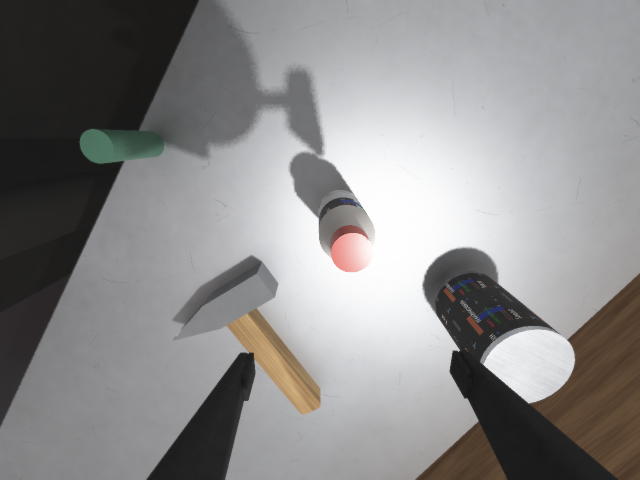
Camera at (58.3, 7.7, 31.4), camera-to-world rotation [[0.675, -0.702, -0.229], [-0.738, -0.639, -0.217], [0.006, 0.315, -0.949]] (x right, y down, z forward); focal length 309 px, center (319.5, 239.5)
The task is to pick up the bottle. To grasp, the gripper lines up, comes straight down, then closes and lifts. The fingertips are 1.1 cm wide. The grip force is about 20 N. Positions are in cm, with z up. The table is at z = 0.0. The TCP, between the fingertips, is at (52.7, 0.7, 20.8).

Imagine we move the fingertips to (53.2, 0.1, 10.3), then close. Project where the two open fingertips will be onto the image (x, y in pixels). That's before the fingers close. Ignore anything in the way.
(292, 263) and (402, 262)

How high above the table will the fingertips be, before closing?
10.3 cm

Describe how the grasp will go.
It slips out as the fingers close.

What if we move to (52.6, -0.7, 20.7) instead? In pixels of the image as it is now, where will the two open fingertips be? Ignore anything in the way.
(279, 380) and (468, 378)

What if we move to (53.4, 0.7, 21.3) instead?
(263, 360) and (468, 358)
